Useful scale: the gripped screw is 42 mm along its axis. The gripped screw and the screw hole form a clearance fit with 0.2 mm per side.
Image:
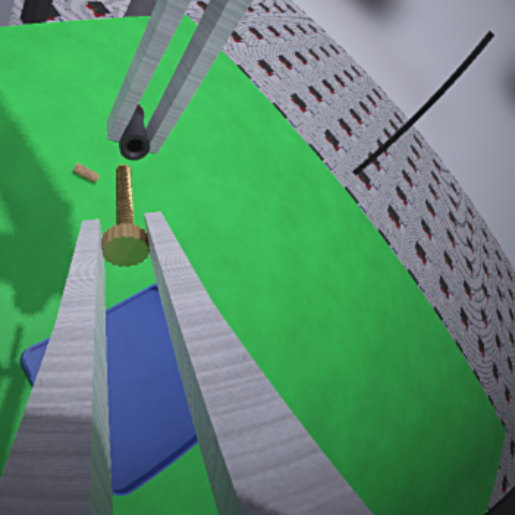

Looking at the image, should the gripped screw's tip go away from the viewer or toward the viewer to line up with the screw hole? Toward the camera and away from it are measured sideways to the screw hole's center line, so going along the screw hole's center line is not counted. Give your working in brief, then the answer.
Leading end at [123, 170], screw hole at [134, 148]
Gap along the axis ≈ 8.7 mm
Pushed straight in, it lands at [121, 157]
Its miss has a component of 6.9 px away from the viewer
Scale that way ≈ 2.05 px/mm
Offset = 6.9 / 2.05 = 3.4 mm
Answer: toward
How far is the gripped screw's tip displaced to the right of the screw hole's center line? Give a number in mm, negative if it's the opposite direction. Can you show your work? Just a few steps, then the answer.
Leading end at [123, 170], screw hole at [134, 148]
Gap along the axis ≈ 8.7 mm
Pushed straight in, it lands at [121, 157]
Its miss has a component of 14.7 px to the left
Scale that way ≈ 2.48 px/mm
Offset = 14.7 / 2.48 = 5.9 mm
Answer: -5.9
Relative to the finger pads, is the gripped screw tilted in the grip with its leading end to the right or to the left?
right
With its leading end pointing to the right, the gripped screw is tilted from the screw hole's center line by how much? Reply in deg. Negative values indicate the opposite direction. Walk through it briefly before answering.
Leading end at [123, 170]
30 mm back along its center line: [124, 224]
If it were straight, that would be at [131, 224]
The difference has a component of 6.8 px to the left
At about 3.13 px/mm, that's 6.8 / 3.13 = 2.2 mm
Its rear end leans asin(2.2 / 30) = 4° that way, so its leading end points to the right
Answer: 4
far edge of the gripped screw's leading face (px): [124, 175]
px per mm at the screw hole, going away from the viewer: 2.1
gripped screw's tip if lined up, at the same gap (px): [137, 160]
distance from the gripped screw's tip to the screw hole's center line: 6.8 mm
